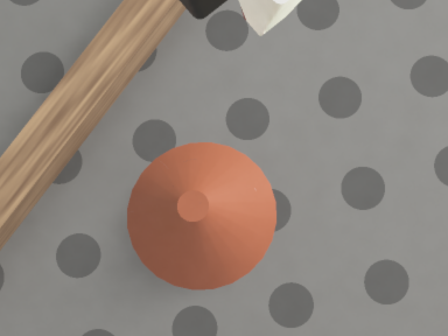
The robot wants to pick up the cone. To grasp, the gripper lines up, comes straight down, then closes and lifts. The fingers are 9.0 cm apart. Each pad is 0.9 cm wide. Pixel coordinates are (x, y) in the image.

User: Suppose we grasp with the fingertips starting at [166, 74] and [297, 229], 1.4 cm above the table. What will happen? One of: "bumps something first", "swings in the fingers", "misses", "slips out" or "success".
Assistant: misses
